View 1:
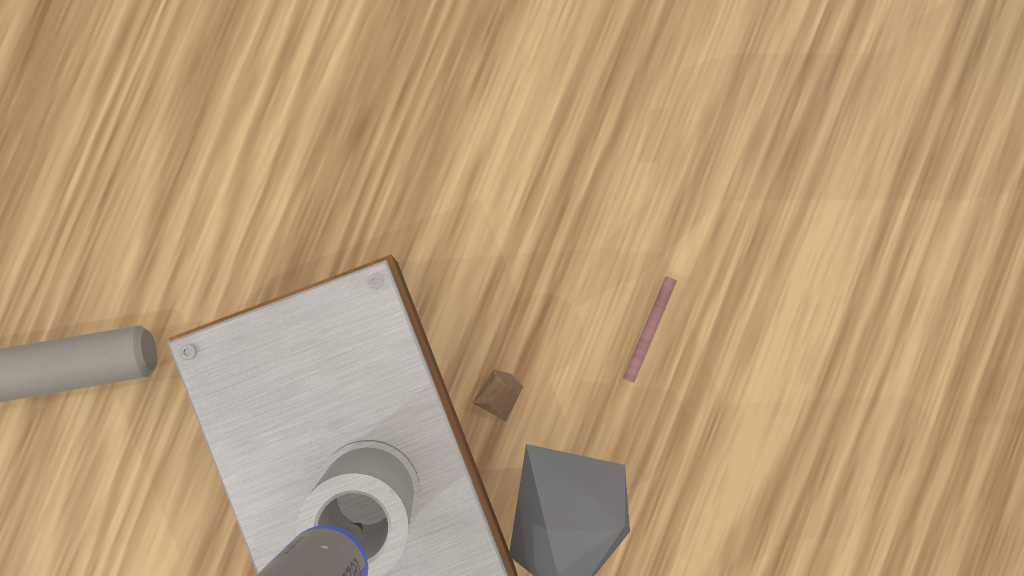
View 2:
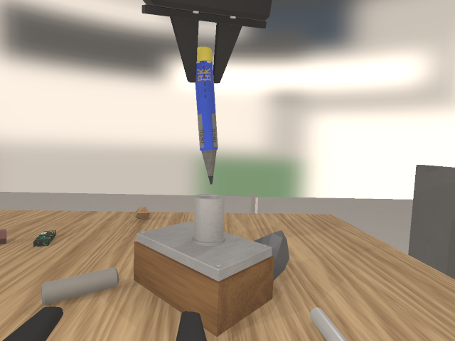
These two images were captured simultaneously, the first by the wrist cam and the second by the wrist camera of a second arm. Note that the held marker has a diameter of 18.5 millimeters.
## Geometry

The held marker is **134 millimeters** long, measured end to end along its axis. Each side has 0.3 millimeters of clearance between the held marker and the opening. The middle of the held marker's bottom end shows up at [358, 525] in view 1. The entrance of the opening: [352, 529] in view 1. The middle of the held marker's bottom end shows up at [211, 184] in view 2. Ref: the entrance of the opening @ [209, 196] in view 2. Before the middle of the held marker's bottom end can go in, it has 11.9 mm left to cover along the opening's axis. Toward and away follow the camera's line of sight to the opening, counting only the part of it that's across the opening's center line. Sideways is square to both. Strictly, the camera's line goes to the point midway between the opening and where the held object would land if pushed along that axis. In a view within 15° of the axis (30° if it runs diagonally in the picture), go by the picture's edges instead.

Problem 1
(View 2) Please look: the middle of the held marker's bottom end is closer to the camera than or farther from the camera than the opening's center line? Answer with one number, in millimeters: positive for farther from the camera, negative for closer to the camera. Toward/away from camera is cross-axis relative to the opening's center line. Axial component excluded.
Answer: 4.8
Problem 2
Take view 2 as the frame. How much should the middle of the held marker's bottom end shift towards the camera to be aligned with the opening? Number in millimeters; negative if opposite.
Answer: 4.8
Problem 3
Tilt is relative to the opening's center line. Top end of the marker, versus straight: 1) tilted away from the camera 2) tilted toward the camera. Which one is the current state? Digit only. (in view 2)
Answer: 2
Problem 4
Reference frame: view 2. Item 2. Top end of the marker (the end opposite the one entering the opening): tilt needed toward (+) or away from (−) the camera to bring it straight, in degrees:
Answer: -2°
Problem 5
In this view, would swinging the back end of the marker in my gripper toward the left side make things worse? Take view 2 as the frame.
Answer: Yes
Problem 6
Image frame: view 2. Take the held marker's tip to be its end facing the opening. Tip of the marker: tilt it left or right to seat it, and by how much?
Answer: Left by 5°
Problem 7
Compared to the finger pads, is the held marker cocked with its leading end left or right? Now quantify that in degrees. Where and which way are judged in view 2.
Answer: 0°
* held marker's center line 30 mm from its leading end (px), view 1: [331, 560]
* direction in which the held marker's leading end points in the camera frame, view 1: [0.01, 0.03, 1.00]
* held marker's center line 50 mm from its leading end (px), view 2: [208, 135]
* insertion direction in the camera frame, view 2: [-0.03, 1.00, 0.08]
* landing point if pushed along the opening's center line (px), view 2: [210, 195]
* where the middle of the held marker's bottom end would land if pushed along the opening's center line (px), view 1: [363, 514]
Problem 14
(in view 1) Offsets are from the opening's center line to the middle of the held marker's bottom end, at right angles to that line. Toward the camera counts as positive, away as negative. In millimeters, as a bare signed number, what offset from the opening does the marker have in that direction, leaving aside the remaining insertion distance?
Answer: 4.7
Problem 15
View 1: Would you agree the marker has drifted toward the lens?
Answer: Yes
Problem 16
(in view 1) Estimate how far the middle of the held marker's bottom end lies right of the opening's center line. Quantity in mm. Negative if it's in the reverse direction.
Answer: 1.2
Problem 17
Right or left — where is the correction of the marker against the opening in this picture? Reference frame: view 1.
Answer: Left
